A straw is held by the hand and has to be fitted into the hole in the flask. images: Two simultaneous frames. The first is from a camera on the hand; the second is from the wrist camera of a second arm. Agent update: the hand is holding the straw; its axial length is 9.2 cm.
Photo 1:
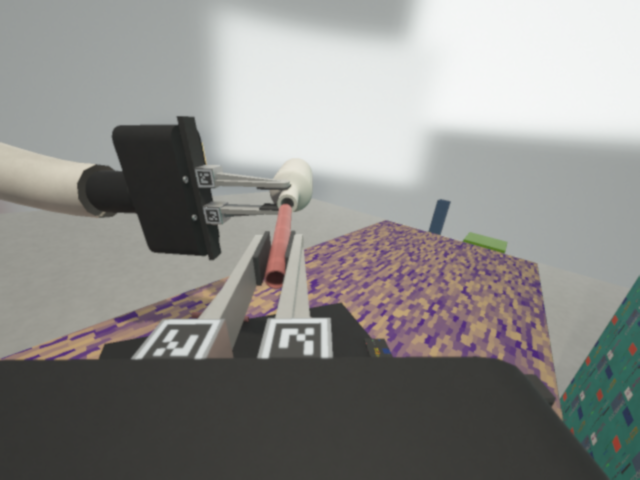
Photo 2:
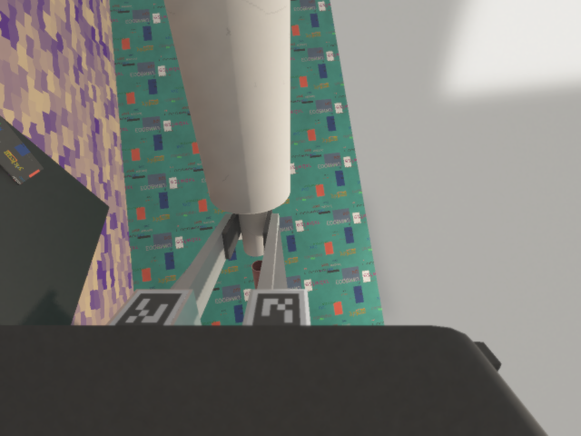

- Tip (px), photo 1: (285, 210)
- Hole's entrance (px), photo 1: (287, 203)
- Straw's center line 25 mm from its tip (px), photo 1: (283, 222)
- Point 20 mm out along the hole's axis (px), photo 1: (284, 211)
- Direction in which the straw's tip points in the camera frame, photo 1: [-0.08, -0.42, 0.90]
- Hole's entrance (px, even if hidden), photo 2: (257, 247)
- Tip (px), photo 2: (258, 265)
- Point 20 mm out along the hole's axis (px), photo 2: (259, 269)
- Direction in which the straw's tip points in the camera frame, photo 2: [0.00, -0.79, -0.62]
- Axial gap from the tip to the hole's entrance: 16.2 mm
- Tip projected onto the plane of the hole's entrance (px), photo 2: (256, 247)
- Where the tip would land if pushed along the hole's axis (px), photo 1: (287, 204)
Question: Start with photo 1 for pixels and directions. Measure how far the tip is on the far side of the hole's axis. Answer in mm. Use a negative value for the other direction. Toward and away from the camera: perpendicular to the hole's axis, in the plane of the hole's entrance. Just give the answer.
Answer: 0.1
